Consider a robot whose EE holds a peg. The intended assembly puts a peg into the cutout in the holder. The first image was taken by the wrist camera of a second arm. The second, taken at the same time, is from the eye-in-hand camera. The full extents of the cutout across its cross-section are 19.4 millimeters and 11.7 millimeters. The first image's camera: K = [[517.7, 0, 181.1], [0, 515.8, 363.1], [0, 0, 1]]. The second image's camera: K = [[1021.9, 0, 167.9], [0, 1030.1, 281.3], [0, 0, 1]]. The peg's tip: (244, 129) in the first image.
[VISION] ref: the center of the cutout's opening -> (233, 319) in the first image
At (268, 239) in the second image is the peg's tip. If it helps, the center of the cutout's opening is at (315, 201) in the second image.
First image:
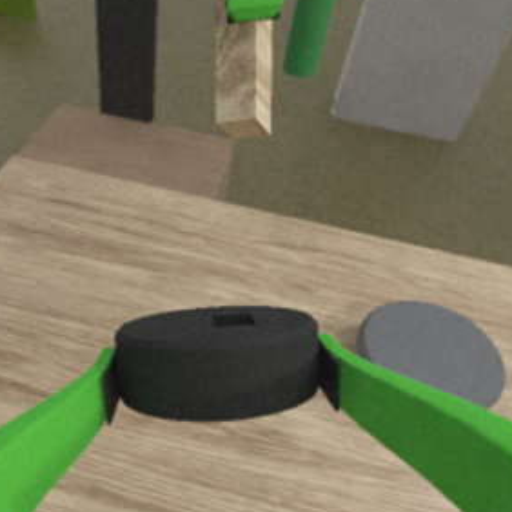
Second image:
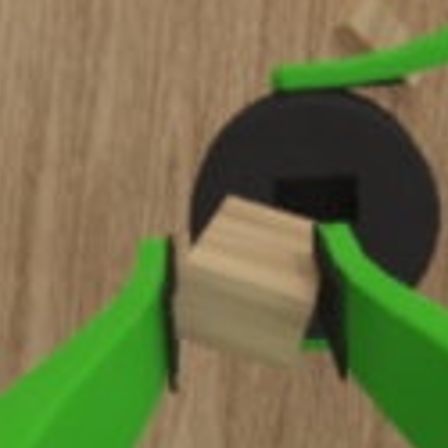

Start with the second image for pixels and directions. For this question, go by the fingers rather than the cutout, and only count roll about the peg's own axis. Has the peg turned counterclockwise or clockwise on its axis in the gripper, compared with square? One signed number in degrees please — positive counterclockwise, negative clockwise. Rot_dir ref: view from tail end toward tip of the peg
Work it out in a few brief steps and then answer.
Across its tip, its midline runs from (220, 224) to (317, 254)
Square in the fingers, that would run from (218, 241) to (320, 237)
So it's rolled about 20° clockwise
Final answer: -20
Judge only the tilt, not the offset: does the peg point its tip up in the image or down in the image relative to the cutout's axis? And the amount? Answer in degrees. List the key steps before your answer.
Tip at (268, 239)
30 mm back along its center line: (251, 283)
If it were straight, that would be at (266, 292)
The difference has a component of 7.8 px up in the image
At about 6.07 px/mm, that's 7.8 / 6.07 = 1.3 mm
Its tail end leans asin(1.3 / 30) = 2° that way, so its tip points down in the image
Final answer: Down, 2°
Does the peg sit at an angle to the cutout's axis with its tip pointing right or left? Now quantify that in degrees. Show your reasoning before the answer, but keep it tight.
Tip at (268, 239)
30 mm back along its center line: (251, 283)
If it were straight, that would be at (266, 292)
The difference has a component of 14.8 px left
At about 6.38 px/mm, that's 14.8 / 6.38 = 2.3 mm
Its tail end leans asin(2.3 / 30) = 4° that way, so its tip points right
Final answer: Right, 4°
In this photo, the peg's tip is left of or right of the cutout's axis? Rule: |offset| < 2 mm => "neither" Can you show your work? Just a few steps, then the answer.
Tip at (268, 239), cutout at (315, 201)
Gap along the axis ≈ 53.5 mm
Pushed straight in, it lands at (272, 176)
Its miss has a component of 44.3 px left
Scale that way ≈ 4.29 px/mm
Offset = 44.3 / 4.29 = 10.3 mm
Final answer: Left
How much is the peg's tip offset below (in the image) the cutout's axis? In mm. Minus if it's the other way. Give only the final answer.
-5.7
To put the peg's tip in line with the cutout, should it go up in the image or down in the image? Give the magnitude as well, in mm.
Down, 5.7 mm
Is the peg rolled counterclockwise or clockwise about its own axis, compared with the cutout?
Clockwise
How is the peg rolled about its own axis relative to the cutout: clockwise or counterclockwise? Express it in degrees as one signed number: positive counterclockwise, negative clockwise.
-20
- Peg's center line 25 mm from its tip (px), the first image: (244, 33)
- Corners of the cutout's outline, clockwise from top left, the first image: (212, 315), (249, 313), (256, 324), (214, 327)
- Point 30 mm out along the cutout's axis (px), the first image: (228, 214)
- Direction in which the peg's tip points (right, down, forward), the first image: [0.02, 0.98, 0.18]
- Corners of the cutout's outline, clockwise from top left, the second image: (272, 179), (356, 174), (358, 223), (275, 227)
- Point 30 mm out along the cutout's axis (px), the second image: (319, 236)
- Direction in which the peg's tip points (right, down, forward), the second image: [0.18, -0.27, 0.95]
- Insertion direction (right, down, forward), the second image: [0.11, -0.31, 0.94]
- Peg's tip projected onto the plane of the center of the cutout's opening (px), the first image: (251, 313)
